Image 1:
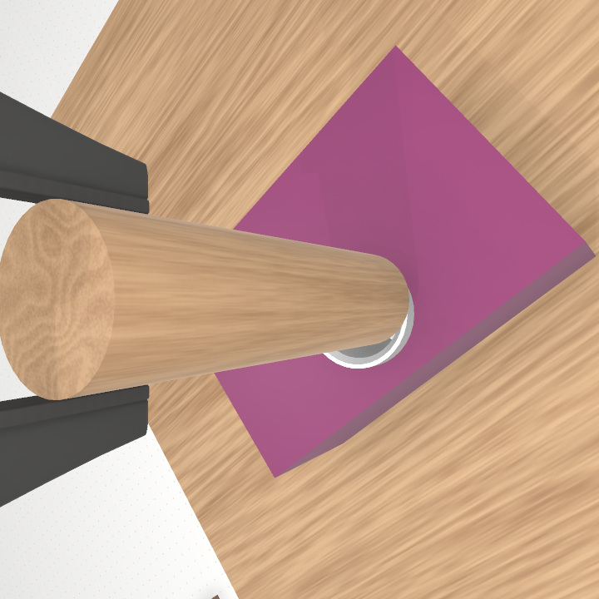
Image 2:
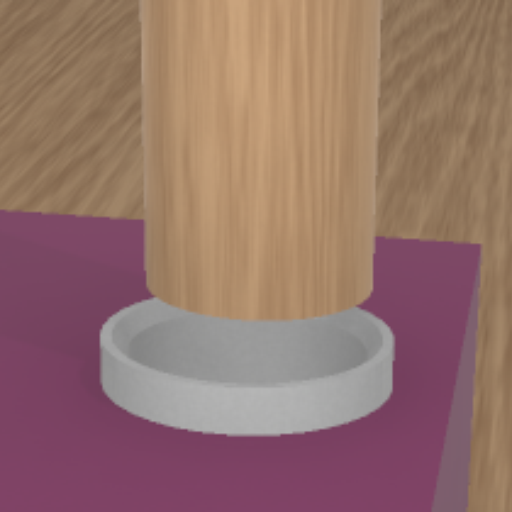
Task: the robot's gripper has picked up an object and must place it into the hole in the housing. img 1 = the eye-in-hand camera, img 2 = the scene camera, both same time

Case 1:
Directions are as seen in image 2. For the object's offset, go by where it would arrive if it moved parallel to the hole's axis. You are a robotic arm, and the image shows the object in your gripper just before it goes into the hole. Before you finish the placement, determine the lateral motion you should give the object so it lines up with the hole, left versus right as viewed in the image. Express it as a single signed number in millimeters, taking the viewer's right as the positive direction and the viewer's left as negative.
-1 mm

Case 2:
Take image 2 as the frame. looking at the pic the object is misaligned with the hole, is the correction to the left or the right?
to the left

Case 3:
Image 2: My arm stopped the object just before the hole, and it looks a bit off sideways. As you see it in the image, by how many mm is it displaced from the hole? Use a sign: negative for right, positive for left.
-1 mm

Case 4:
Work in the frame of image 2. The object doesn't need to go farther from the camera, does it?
No, it doesn't.
